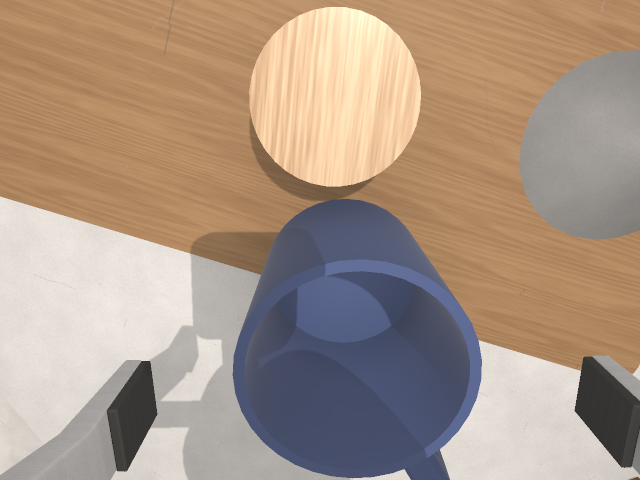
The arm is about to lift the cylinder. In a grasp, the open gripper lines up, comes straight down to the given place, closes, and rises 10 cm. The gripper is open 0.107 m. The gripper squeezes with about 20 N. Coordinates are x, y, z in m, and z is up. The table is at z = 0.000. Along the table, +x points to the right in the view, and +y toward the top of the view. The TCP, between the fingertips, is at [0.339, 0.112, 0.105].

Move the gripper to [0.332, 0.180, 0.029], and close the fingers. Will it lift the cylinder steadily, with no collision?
Yes

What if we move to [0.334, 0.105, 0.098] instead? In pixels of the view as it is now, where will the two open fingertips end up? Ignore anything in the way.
[150, 395] and [544, 392]

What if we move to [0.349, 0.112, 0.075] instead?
[221, 330] and [559, 327]

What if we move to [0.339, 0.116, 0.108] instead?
[149, 381] and [585, 376]

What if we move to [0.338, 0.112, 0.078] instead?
[183, 335] and [527, 332]
